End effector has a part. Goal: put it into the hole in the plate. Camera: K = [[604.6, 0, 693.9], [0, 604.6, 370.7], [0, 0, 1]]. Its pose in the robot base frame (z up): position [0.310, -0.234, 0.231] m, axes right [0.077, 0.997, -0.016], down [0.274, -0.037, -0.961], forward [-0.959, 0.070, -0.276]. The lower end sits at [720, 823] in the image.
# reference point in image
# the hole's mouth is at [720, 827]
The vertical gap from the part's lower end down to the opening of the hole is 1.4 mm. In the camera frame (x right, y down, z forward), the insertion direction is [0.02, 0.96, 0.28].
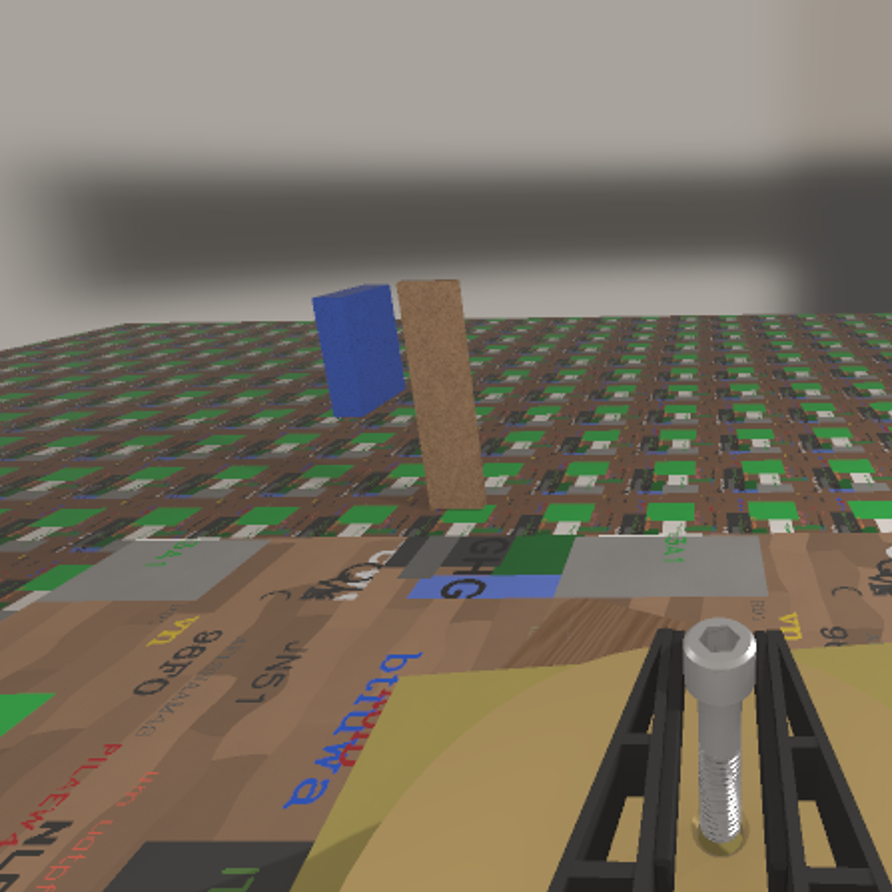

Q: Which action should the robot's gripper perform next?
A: It's lined up and straight, so slide it straight in.

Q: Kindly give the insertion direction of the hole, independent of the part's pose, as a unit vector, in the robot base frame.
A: [0.00, 0.00, -1.00]

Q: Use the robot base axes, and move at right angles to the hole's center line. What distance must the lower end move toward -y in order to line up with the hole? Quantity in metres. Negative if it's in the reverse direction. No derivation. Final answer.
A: 0.0000

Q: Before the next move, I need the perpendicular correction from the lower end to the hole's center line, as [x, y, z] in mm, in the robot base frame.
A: [-0.3, 0.0, 0.0]

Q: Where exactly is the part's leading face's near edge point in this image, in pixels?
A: [720, 844]

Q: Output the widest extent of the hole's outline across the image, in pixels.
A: 47 px

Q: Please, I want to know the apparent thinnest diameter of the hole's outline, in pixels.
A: 45 px

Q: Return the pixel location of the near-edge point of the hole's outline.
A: [720, 851]

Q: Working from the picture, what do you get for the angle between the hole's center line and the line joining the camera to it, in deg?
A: 37°

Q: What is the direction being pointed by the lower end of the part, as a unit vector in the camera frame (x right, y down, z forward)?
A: [0.02, 0.96, 0.27]

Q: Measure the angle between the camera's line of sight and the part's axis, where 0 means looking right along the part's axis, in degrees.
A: 37°

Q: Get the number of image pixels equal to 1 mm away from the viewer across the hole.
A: 5.3

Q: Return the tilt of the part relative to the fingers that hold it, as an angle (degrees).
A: 96°

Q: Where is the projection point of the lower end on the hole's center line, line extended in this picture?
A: [720, 821]

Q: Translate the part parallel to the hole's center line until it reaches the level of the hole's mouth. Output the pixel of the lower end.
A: [720, 829]
